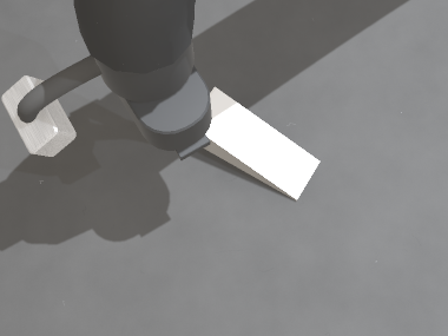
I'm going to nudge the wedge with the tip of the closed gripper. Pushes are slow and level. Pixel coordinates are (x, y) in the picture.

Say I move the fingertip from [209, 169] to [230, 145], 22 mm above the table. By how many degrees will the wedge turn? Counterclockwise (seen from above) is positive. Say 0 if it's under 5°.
0
